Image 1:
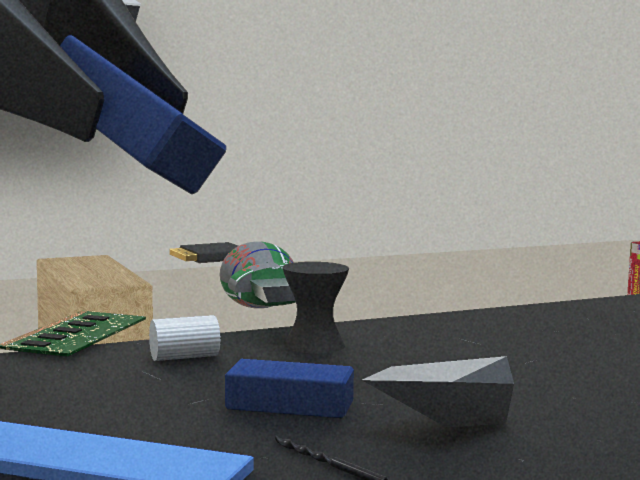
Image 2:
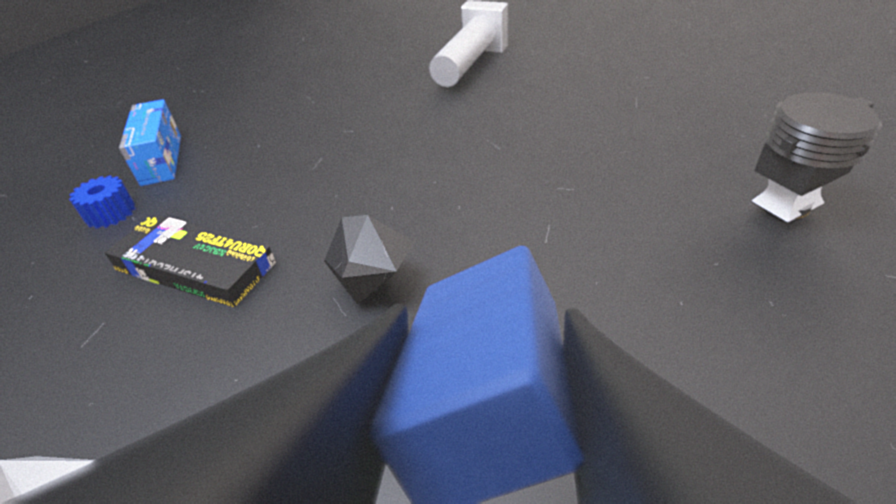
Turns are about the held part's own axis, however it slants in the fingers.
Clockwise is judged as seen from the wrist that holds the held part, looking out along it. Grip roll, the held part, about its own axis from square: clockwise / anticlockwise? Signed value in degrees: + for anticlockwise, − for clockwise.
26
